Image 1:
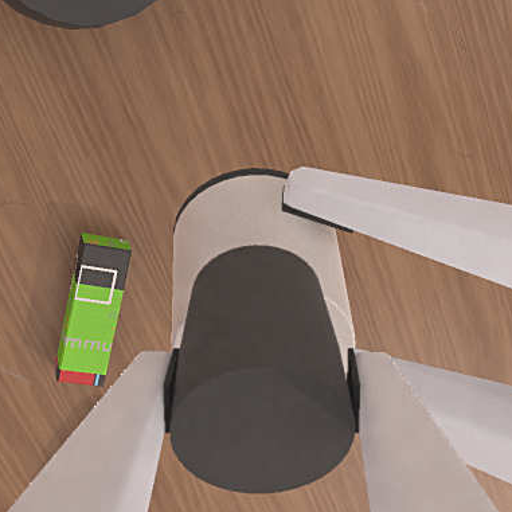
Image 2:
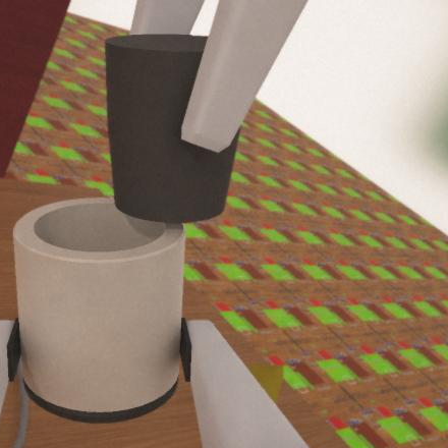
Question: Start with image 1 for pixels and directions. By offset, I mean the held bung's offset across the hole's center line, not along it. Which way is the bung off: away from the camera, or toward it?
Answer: toward

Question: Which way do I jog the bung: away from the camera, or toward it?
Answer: away

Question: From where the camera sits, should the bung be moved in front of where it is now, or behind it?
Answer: behind

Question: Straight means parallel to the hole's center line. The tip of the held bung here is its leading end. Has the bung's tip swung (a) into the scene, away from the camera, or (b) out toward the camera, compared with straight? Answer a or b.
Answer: a
